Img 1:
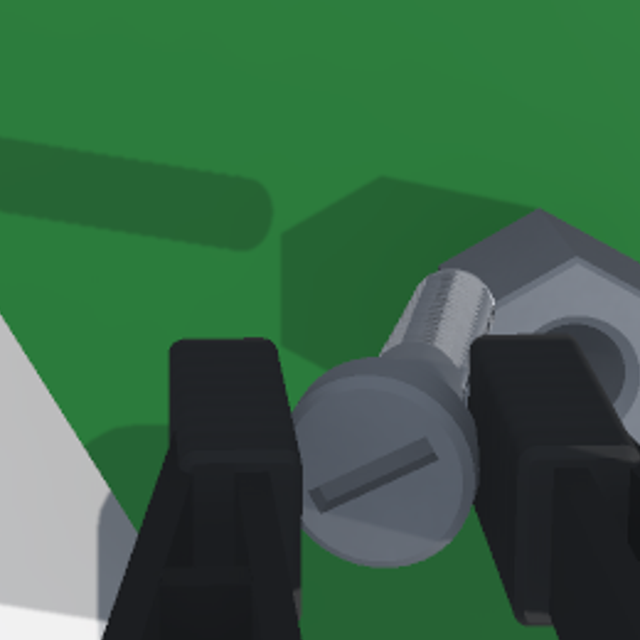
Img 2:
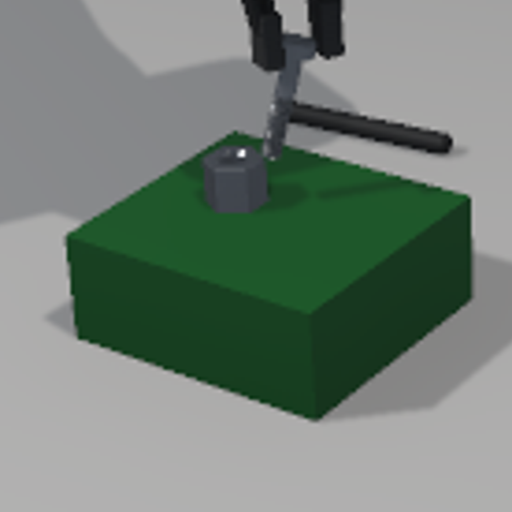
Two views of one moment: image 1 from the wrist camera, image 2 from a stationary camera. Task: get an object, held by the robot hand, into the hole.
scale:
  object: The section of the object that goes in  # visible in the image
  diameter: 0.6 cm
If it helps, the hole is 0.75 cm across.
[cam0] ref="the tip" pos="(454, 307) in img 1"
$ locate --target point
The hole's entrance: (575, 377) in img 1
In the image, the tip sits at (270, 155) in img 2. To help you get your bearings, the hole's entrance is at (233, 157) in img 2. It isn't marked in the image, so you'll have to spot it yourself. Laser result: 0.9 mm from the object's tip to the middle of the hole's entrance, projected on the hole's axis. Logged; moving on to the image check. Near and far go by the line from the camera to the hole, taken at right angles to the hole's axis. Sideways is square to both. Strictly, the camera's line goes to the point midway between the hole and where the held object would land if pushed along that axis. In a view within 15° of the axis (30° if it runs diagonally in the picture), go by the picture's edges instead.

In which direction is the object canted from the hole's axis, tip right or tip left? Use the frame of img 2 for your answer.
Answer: Left
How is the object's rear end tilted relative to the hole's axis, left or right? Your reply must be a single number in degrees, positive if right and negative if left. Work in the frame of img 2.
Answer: 16
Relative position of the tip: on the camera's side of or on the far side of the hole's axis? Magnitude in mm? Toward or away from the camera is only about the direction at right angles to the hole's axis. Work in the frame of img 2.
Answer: 2 mm to the camera's side
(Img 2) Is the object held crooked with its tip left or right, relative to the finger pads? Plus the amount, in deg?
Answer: 17 deg left
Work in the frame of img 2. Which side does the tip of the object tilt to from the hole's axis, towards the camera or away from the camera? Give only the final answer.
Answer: Towards
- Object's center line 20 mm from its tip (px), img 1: (412, 394)
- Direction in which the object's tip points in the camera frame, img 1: [0.30, -0.13, 0.94]
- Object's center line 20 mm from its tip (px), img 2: (286, 89)
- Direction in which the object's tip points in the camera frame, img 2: [-0.22, 0.91, 0.34]
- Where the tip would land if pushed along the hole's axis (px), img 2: (270, 158)
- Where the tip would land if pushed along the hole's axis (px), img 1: (452, 303)
